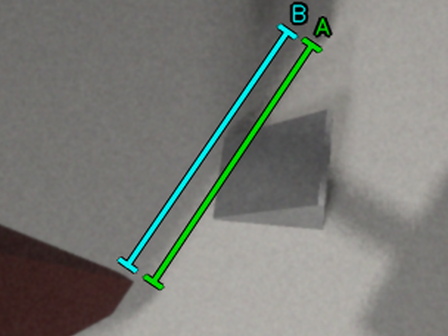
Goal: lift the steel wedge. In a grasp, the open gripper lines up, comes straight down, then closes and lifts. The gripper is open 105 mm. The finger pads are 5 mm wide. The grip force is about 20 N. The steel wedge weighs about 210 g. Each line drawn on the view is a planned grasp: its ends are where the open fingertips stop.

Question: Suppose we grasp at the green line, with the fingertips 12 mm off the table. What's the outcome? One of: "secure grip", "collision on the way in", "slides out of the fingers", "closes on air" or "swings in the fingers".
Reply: slides out of the fingers
